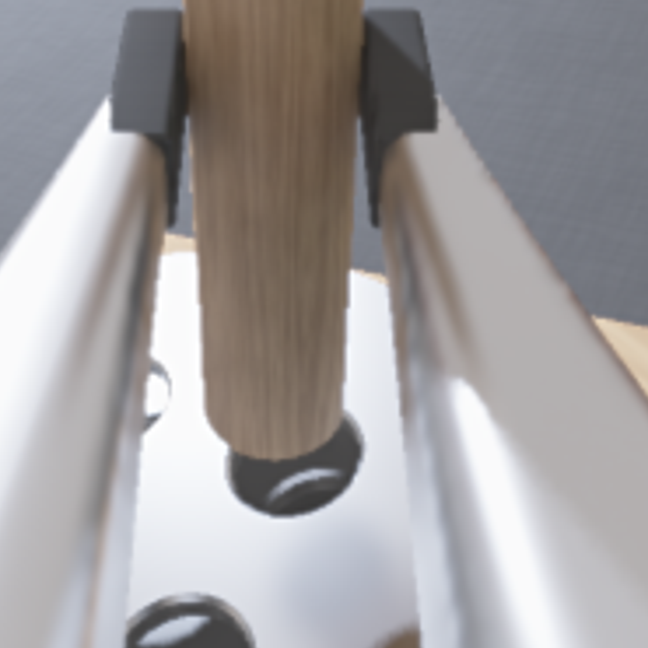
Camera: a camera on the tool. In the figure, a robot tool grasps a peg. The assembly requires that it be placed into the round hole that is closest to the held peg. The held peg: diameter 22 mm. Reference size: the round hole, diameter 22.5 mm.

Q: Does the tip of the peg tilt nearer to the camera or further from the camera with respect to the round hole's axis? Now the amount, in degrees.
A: Further, 4°
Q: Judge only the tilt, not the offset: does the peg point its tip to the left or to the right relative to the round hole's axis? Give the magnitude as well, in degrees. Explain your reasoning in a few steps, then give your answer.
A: Tip at (273, 399)
50 mm back along its center line: (273, 141)
If it were straight, that would be at (190, 145)
The difference has a component of 79.3 px to the right
At about 7.58 px/mm, that's 79.3 / 7.58 = 10.5 mm
Its top leans asin(10.5 / 50) = 12° that way, so its tip points to the left
Answer: Left, 12°
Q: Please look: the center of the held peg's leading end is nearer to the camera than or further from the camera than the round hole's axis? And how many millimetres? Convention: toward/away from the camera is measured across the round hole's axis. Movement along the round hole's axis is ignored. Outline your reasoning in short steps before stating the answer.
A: Tip at (273, 399), round hole at (293, 454)
Gap along the axis ≈ 21.4 mm
Pushed straight in, it lands at (302, 488)
Its miss has a component of 35.0 px nearer to the camera
Scale that way ≈ 4.96 px/mm
Offset = 35.0 / 4.96 = 7.1 mm
Answer: Nearer, 7.1 mm
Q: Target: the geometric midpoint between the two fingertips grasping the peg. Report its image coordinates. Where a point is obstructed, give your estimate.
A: (273, 52)
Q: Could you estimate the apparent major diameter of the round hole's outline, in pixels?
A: 134 px
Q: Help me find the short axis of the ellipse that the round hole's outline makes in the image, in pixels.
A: 107 px
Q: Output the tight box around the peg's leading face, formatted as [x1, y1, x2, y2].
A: [202, 345, 344, 459]
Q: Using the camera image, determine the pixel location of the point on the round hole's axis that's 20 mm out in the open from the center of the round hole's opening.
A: (267, 372)
